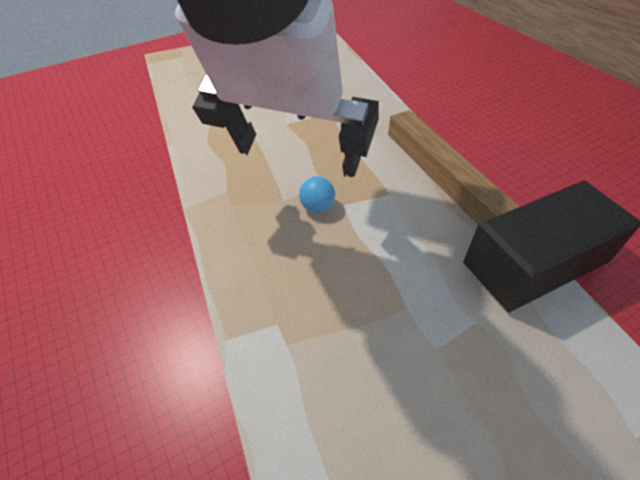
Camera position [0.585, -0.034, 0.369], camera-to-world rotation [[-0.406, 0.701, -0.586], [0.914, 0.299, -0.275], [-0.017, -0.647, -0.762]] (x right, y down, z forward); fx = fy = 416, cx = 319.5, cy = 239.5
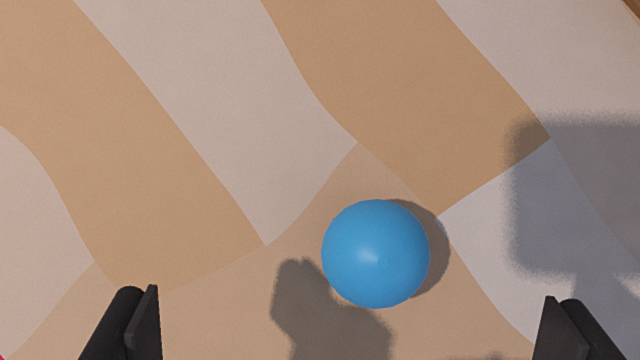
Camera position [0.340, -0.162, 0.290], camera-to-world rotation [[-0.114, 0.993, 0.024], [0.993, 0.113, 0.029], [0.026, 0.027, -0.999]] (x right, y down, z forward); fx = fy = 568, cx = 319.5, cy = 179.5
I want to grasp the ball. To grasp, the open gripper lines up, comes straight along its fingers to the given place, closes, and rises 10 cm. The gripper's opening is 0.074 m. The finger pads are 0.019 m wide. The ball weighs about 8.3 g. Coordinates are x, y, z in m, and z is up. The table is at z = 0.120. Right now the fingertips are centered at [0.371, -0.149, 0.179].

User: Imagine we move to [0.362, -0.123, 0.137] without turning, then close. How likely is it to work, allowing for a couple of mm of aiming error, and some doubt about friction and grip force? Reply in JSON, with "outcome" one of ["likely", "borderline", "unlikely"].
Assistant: {"outcome": "likely"}
